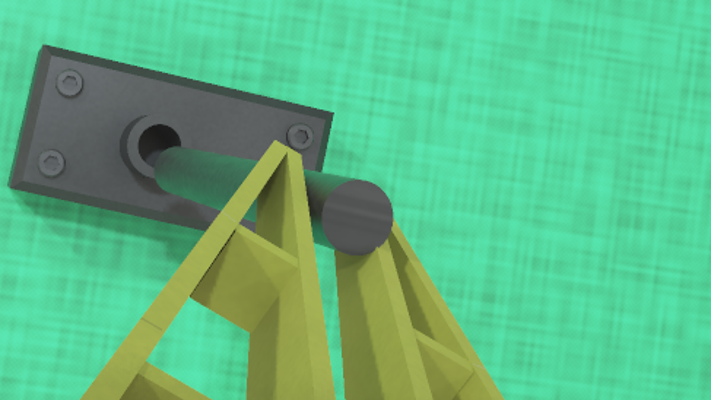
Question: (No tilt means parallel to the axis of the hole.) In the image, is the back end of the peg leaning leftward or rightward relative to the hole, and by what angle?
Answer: Rightward, 4°
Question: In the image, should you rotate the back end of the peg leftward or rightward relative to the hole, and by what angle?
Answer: Leftward, 4°
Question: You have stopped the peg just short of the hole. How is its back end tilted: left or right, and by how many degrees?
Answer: Right, 4°
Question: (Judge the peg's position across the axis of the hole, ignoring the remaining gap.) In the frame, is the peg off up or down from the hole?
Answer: down
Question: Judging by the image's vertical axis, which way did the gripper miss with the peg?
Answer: Down
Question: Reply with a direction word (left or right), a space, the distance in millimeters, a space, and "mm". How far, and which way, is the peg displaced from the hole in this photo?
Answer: left 0.6 mm
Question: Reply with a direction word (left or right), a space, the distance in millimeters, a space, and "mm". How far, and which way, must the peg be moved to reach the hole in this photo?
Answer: right 0.6 mm
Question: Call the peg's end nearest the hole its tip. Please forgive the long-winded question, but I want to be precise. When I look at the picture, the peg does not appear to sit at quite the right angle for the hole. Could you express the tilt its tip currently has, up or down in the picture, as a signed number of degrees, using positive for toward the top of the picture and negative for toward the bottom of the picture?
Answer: +2°
